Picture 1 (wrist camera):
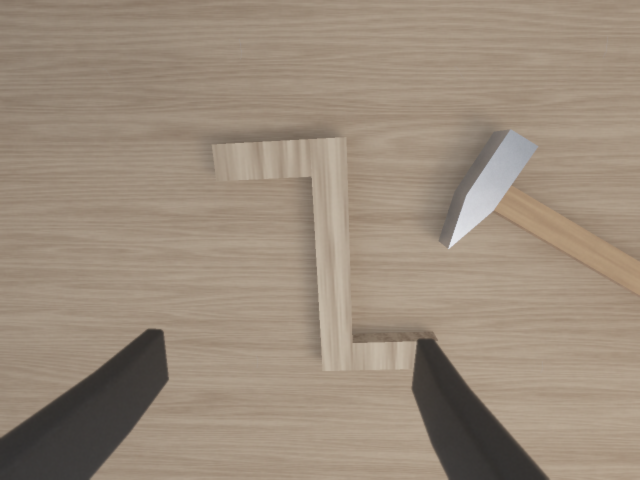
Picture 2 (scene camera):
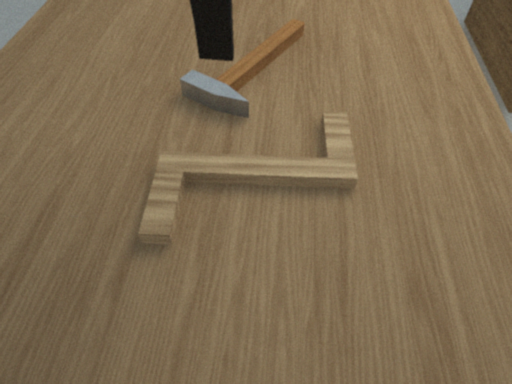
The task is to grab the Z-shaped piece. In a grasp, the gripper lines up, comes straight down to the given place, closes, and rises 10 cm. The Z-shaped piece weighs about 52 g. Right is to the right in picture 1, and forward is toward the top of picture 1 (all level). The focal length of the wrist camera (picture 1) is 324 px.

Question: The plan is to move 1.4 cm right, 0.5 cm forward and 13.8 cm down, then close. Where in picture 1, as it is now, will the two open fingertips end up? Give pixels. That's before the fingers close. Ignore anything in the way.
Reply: (282, 231) and (385, 234)

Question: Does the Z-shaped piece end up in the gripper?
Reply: Yes
